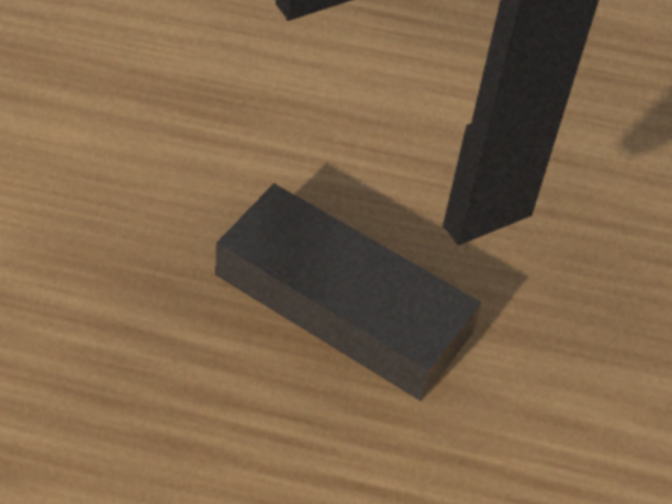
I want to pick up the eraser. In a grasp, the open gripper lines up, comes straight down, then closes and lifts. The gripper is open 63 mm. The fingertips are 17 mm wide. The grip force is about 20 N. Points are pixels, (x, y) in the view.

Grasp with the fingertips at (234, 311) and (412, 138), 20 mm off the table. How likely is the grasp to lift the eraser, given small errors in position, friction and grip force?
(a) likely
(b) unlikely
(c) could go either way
b
